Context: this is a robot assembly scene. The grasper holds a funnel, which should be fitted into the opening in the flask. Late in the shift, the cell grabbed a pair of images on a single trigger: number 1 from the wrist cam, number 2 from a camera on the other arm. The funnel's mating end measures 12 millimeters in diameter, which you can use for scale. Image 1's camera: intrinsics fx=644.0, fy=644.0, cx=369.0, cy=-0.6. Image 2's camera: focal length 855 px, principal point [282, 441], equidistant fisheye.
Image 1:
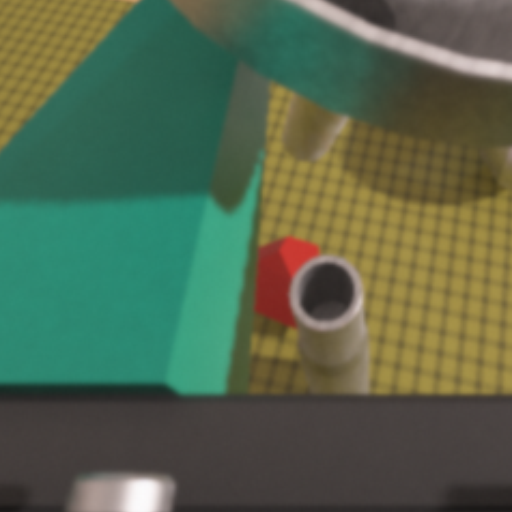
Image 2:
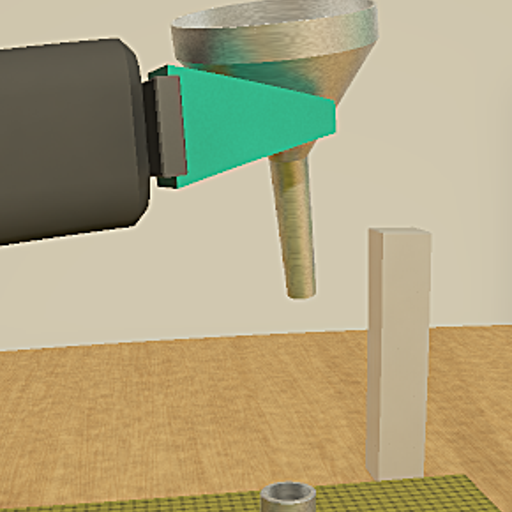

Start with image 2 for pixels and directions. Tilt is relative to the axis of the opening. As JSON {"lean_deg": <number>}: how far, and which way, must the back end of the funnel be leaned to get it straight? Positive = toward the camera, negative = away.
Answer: {"lean_deg": -16.5}
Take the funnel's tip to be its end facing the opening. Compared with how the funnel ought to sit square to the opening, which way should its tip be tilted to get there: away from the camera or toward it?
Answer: Toward it
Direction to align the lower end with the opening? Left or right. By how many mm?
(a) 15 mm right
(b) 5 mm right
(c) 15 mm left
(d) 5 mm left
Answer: d
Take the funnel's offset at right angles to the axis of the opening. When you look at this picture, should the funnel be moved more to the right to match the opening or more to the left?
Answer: left
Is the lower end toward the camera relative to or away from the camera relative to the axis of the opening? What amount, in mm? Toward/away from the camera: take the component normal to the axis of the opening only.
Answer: Away, 3 mm
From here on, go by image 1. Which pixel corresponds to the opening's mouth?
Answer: [326, 291]
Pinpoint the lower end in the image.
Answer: [306, 137]
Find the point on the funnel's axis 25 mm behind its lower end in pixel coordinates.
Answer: [329, 85]
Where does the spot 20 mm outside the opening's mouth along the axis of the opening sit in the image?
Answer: [322, 263]
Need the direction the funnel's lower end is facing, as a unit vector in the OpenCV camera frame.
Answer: [-0.23, 0.51, 0.83]
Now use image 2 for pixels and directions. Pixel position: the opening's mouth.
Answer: [288, 491]
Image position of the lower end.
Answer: [301, 292]
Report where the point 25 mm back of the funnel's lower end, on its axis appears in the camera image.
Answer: [294, 222]
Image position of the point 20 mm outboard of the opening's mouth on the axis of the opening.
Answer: [287, 437]
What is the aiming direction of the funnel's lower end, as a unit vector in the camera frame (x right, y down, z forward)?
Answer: [0.10, 0.81, 0.59]
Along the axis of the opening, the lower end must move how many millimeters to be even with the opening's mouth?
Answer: 69 mm
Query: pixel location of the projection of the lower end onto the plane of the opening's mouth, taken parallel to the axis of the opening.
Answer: [303, 488]
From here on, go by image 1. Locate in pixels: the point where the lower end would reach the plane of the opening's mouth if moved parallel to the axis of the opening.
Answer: [324, 268]
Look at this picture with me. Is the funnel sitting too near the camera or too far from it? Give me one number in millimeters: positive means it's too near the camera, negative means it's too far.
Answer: -6 mm
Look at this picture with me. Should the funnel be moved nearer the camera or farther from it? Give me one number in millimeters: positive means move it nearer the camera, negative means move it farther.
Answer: +6 mm
